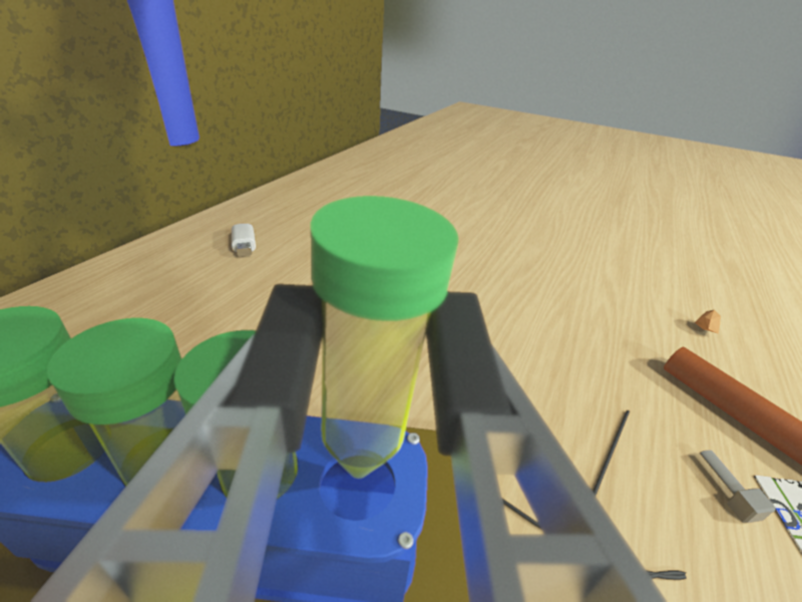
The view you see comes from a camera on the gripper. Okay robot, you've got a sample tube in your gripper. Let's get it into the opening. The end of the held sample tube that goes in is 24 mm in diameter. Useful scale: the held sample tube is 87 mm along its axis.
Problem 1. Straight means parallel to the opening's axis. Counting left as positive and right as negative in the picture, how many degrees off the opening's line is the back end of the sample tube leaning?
-3°
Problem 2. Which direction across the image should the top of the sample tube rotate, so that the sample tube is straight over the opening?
Left
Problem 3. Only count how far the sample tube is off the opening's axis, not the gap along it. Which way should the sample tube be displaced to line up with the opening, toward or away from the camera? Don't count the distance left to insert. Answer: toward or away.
toward
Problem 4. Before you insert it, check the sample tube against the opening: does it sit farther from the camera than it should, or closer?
Farther
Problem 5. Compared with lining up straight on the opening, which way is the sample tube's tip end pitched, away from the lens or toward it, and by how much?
Away from the lens, 2°
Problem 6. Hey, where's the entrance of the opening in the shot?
(357, 482)
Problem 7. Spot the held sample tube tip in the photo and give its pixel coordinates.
(358, 469)
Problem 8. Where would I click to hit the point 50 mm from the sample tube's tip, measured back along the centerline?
(370, 360)
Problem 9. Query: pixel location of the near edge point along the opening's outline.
(357, 520)
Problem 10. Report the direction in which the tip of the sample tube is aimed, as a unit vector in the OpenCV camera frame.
[-0.12, 0.78, 0.61]
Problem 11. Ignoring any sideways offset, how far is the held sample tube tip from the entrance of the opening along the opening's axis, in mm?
5.6 mm
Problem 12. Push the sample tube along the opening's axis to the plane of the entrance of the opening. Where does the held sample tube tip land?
(358, 479)
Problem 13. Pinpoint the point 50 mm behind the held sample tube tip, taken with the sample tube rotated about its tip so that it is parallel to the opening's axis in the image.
(359, 355)
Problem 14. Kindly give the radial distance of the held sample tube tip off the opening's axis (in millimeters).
1.1 mm
